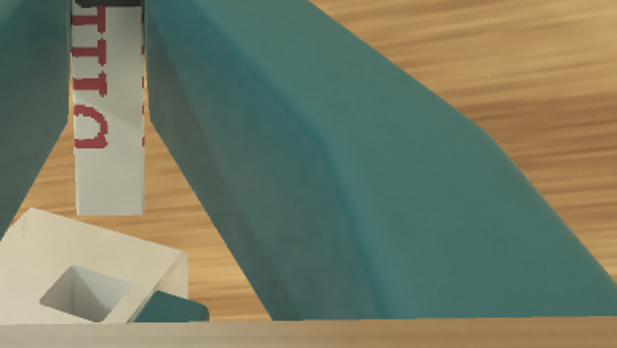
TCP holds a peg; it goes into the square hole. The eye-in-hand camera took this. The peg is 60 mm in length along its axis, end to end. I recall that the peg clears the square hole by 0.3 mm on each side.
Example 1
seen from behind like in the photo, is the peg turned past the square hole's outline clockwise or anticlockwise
anticlockwise

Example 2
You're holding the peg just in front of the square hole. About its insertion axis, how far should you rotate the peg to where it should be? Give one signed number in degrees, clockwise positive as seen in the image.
+28.1°

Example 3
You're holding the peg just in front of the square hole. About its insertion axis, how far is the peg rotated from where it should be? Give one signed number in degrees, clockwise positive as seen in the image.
-28.1°

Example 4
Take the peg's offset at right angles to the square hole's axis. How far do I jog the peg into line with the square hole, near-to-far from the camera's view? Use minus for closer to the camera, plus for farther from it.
-6 mm

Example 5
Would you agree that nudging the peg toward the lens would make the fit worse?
No

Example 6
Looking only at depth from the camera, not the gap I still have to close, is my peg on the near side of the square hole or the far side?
It's on the far side.

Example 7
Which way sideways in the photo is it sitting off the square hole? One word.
right

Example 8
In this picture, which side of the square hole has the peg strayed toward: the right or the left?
It has strayed toward the right.

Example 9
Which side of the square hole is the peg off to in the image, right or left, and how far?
Right, 4 mm
